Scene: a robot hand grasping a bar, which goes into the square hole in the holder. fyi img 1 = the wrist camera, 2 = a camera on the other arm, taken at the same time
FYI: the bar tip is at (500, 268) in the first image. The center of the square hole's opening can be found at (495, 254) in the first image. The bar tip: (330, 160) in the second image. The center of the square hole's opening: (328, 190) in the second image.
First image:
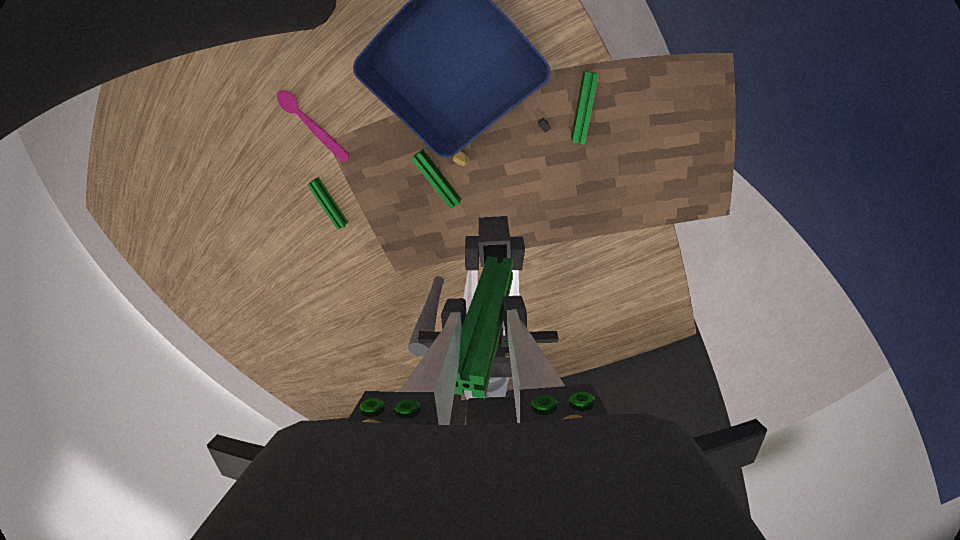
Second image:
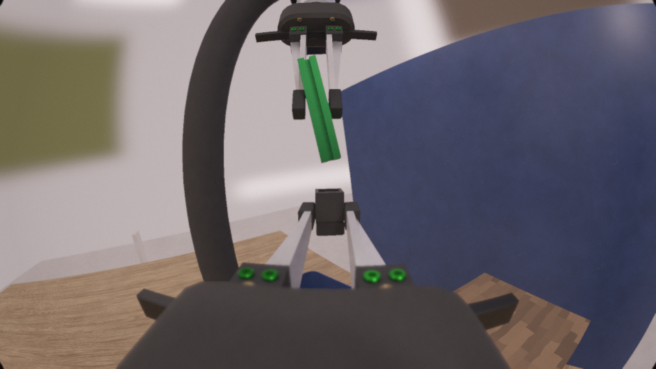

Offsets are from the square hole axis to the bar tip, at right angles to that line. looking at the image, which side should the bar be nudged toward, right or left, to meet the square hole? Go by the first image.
left

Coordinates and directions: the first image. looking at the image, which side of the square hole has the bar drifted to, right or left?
right

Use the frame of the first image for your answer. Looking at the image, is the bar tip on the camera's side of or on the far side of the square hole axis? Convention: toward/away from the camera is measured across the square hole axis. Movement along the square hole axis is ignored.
camera's side

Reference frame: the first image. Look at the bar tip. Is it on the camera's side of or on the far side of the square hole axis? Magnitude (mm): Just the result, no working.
camera's side, 6 mm

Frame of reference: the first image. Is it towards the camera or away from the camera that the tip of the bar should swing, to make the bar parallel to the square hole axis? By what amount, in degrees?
towards, 6°

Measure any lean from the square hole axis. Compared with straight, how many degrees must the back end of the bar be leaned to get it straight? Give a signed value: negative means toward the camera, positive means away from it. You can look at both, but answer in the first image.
+6°

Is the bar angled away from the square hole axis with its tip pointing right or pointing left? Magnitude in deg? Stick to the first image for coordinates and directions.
right, 12°

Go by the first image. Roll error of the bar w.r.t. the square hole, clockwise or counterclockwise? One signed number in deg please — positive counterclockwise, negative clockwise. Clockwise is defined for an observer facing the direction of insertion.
-1
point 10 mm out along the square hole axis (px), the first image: (495, 263)
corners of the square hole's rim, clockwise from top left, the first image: (482, 245), (506, 244), (507, 262), (484, 264)
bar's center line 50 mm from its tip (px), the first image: (483, 326)
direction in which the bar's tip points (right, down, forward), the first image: [0.21, -0.56, 0.80]
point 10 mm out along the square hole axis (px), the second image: (328, 176)
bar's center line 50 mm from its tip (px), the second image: (316, 99)
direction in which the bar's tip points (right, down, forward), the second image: [0.23, 0.97, 0.03]
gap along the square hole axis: 22 mm
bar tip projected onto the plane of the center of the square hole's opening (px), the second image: (331, 188)
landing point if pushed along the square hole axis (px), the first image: (498, 246)
